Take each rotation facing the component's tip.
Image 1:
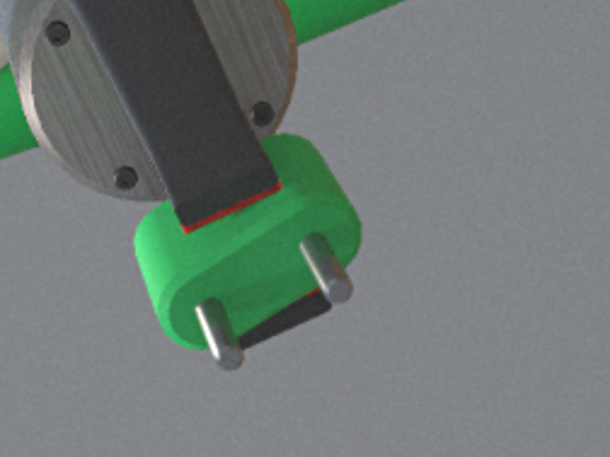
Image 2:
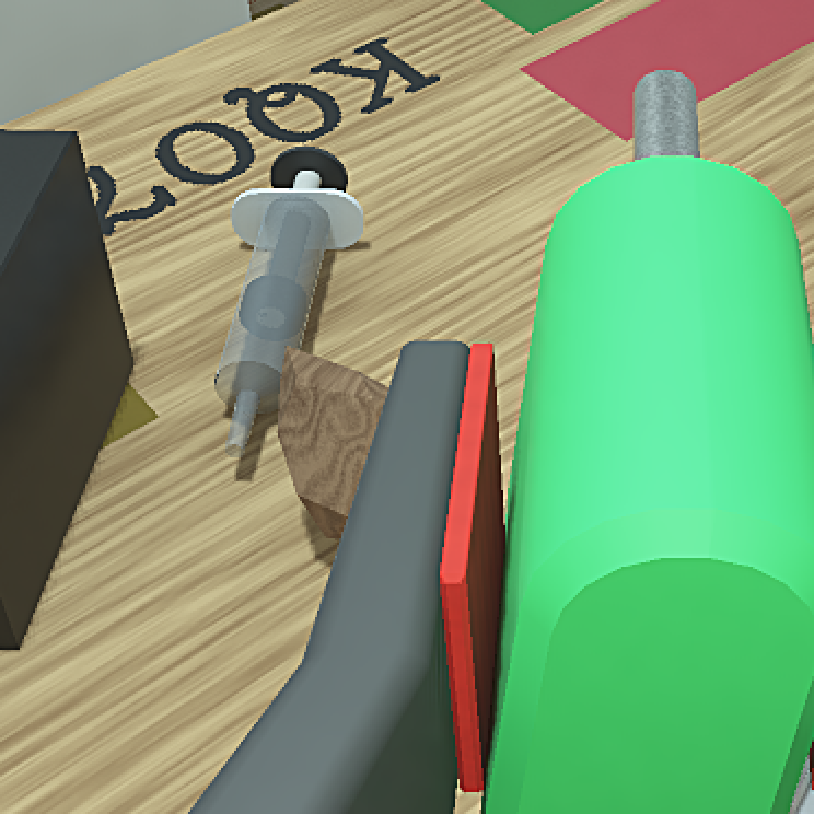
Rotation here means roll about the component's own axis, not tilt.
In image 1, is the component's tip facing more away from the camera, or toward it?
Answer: toward
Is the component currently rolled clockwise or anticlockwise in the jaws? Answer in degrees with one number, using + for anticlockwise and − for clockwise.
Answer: 8.8
